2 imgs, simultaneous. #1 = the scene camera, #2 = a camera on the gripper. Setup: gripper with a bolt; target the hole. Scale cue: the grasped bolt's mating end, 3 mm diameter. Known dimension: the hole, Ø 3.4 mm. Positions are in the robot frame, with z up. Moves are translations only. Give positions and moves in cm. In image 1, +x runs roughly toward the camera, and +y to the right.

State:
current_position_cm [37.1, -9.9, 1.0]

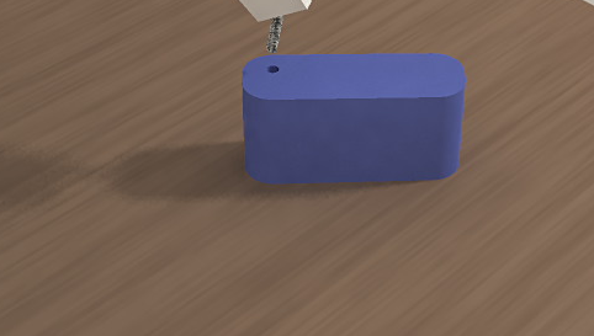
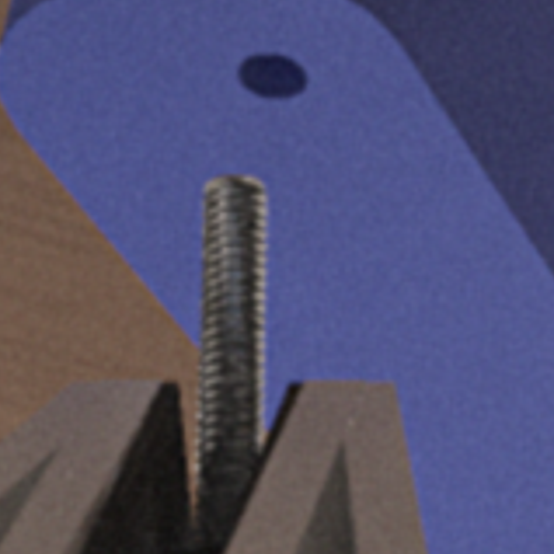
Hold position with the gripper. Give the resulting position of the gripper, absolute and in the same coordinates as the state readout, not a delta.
[37.1, -9.9, 1.0]
